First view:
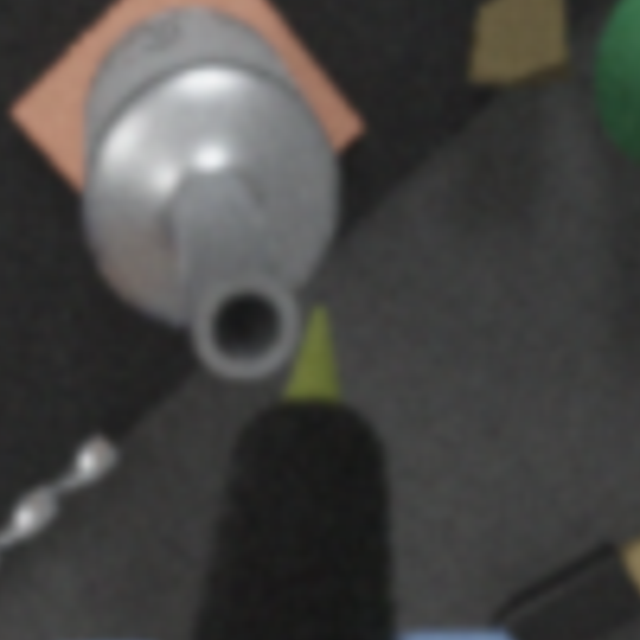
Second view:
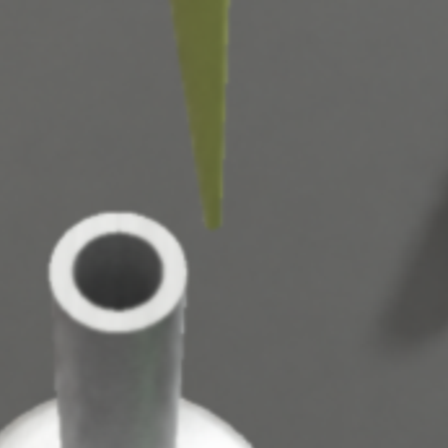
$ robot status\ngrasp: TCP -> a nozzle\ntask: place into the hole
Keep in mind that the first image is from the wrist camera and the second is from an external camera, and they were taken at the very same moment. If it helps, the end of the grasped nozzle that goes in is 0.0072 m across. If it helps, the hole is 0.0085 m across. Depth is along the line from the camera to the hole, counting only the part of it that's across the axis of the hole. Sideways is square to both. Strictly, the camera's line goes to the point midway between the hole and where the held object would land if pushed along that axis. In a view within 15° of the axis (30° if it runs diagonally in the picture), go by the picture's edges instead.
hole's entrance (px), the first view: [246, 327]
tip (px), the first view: [319, 314]
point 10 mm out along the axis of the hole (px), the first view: [254, 355]
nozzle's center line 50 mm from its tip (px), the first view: [307, 468]
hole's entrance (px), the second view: [118, 271]
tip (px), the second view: [212, 223]
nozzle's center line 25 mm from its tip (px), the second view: [200, 16]
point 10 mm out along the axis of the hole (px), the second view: [118, 212]
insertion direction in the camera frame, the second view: [0.01, 0.49, 0.87]
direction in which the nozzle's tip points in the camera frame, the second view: [0.08, 0.61, 0.79]
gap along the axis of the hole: 10.4 mm
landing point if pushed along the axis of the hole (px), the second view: [208, 284]
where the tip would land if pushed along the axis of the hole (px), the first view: [307, 286]

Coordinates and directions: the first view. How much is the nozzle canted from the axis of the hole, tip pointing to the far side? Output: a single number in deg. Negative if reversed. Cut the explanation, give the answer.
6

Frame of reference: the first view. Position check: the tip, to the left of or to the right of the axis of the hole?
right

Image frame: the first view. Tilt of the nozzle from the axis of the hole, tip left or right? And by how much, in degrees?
right, 7 degrees

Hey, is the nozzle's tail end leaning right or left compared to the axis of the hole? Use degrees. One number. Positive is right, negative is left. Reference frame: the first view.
-7

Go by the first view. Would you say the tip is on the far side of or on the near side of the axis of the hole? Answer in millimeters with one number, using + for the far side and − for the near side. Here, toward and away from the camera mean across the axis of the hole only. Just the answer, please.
-1.8

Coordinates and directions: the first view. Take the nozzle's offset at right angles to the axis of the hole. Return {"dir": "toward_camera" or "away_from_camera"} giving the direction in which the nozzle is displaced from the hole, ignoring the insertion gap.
{"dir": "toward_camera"}

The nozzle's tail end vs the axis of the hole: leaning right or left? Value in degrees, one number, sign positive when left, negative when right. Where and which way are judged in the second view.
4

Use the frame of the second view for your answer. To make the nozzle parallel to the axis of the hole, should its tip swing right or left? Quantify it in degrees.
left, 4 degrees

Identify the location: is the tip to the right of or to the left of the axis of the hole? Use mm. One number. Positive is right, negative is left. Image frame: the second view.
8.2

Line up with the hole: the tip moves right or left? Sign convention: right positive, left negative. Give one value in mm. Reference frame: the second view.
-8.2
